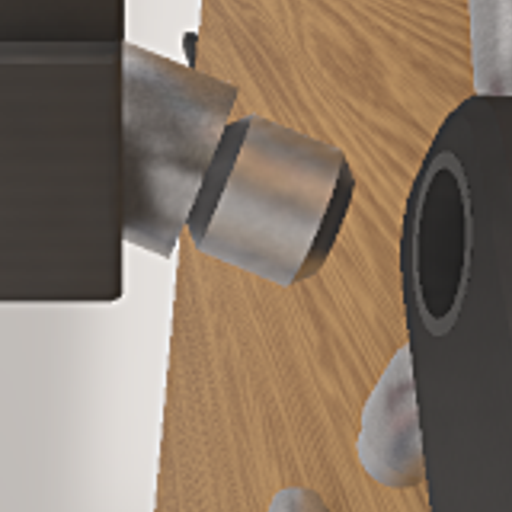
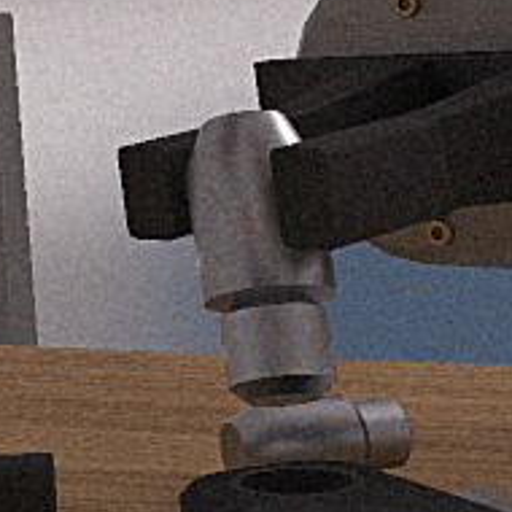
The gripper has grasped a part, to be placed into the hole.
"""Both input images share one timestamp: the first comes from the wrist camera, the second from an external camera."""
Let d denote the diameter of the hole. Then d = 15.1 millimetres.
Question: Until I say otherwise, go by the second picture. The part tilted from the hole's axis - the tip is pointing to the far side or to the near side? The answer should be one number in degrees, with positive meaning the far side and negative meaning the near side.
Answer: -19

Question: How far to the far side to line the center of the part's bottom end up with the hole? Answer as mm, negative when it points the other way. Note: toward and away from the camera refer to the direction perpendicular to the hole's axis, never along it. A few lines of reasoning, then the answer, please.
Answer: The second picture: tip at (285, 400), hole at (296, 481)
The first picture: tip at (333, 226), hole at (440, 243)
Let g be the gap along the axis, d the offset away from the second picture's camera, and s the offset to the right in the second picture
s ≈ -0.6 mm
In the second picture it looks 10.7 mm out along the axis: 0.97 g + 0.22 d = 10.7
In the first picture it looks -1.0 mm across the axis (down is positive): -1.0 d - 0.05 s = -1.0
Solving: g = 10.8 mm, d = 1.0 mm
Answer: -1.0

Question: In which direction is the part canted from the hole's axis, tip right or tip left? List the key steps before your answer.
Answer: Tip at (285, 400)
30 mm back along its center line: (253, 188)
If it were straight, that would be at (266, 181)
The difference has a component of 14.4 px left
At about 7.24 px/mm, that's 14.4 / 7.24 = 2.0 mm
Its rear end leans asin(2.0 / 30) = 4° that way, so its tip points right
Answer: right
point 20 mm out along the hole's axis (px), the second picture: (283, 333)
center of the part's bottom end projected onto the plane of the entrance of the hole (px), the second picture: (292, 479)
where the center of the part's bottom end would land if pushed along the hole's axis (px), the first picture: (439, 233)

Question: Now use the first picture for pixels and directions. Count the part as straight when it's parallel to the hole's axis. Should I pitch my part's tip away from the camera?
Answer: Yes.
